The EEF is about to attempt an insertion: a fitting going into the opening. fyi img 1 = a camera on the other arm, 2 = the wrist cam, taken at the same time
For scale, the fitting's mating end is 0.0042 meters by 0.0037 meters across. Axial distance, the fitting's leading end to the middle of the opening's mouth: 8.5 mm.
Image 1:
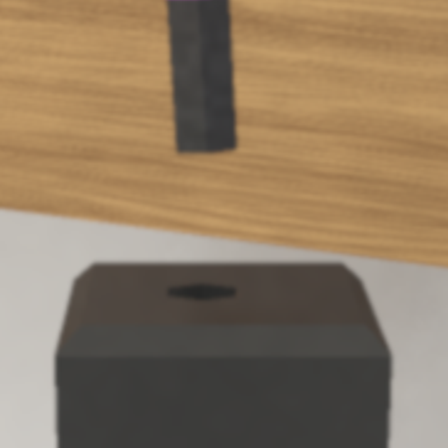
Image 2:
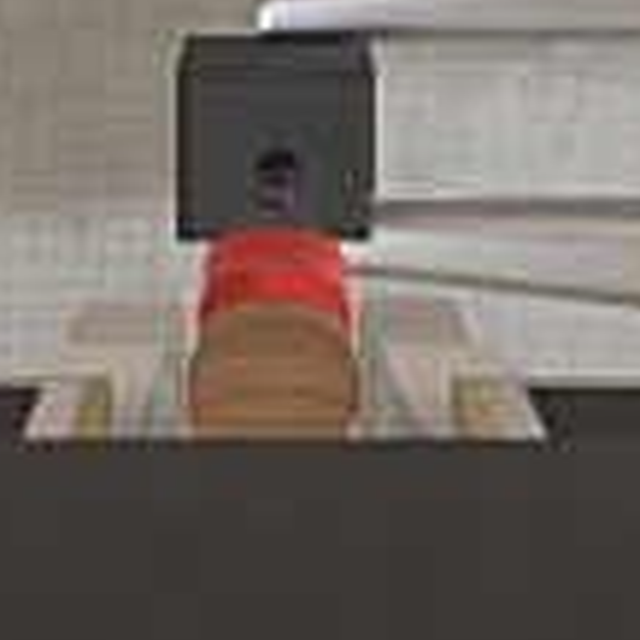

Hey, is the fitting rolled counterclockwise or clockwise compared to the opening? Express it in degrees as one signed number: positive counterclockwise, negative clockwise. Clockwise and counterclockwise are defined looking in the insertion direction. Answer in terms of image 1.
-1
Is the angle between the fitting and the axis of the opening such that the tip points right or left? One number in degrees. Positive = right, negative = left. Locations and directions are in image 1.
4
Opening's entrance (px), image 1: [202, 291]
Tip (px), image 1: [206, 149]
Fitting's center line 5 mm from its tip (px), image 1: [201, 62]
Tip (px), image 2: [277, 183]
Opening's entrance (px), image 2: [277, 168]
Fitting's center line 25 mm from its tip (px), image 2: [275, 261]
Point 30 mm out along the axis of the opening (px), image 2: [278, 238]
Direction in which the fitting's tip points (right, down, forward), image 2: [0.02, -0.25, 0.97]
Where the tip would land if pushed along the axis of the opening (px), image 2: [277, 166]
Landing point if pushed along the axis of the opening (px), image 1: [206, 291]
